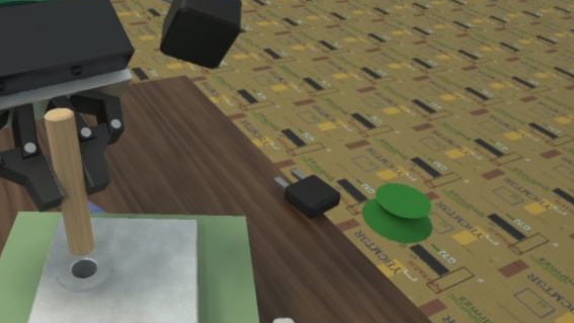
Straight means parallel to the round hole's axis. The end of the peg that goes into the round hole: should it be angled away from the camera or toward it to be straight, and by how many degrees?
Away from the camera, 8°

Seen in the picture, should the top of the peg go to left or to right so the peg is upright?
right

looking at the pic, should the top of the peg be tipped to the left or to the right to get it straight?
right

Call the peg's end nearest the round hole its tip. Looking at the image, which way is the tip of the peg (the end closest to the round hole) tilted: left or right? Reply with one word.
right
